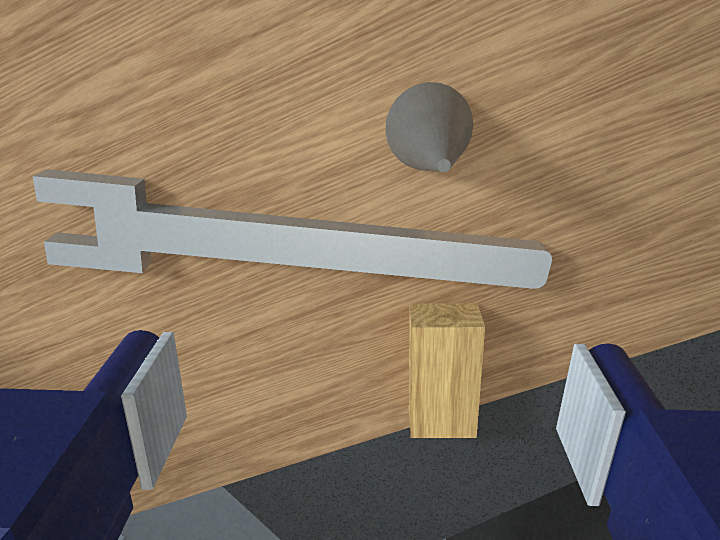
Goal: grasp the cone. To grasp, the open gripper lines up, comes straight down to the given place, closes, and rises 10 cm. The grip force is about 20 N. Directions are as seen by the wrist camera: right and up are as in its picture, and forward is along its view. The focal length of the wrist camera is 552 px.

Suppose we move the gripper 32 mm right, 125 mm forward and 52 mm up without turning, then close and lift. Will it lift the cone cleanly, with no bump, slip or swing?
No.

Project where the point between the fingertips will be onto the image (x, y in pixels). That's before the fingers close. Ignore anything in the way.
(438, 205)
